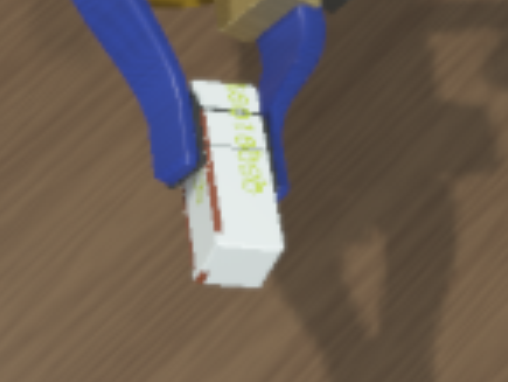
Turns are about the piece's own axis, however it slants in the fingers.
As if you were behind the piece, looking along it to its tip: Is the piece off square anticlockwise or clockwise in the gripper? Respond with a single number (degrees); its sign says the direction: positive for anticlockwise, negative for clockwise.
-21
